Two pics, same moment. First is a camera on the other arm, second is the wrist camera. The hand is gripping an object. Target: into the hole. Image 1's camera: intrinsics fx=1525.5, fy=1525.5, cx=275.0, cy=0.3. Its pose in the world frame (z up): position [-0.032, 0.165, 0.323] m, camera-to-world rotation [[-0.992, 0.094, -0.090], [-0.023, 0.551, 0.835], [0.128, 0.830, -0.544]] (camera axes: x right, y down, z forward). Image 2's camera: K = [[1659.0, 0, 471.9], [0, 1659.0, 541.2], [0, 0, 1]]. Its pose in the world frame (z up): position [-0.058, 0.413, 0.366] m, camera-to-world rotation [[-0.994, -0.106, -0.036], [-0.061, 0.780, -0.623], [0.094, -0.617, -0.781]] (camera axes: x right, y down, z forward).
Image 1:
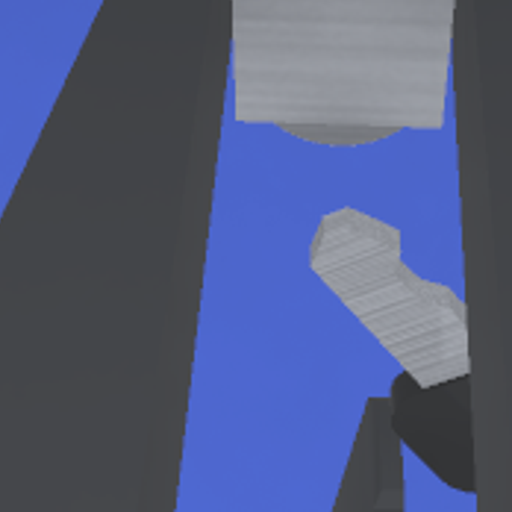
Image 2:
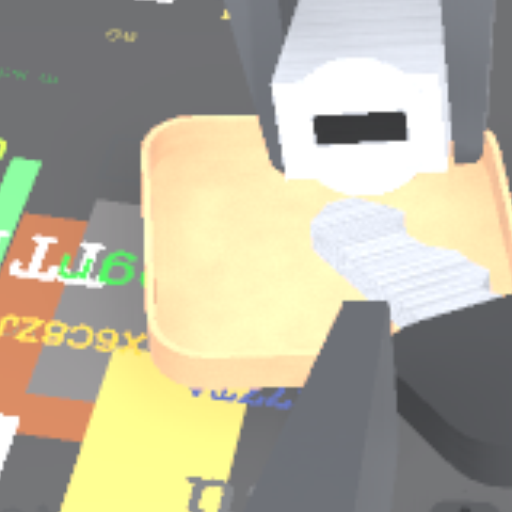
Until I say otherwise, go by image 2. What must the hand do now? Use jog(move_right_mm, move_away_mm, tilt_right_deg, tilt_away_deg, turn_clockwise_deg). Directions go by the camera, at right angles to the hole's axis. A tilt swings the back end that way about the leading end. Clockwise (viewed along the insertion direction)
jog(0.0, 0.1, -29, 12, -3)
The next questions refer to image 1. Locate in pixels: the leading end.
(335, 222)
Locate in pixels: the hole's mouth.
(340, 78)
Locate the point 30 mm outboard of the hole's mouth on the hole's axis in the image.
(333, 291)
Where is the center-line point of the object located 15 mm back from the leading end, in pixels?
(412, 309)
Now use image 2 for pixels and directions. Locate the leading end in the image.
(341, 213)
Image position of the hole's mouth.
(360, 128)
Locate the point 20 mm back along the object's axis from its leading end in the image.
(443, 297)
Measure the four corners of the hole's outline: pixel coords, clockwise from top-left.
(311, 115), (405, 110), (408, 140), (316, 145)
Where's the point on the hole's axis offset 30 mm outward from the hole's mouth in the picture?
(329, 271)
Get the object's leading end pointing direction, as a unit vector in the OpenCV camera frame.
[-0.49, -0.50, 0.72]
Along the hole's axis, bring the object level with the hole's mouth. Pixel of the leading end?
(360, 127)
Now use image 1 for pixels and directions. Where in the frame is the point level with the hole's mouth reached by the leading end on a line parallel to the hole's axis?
(340, 79)
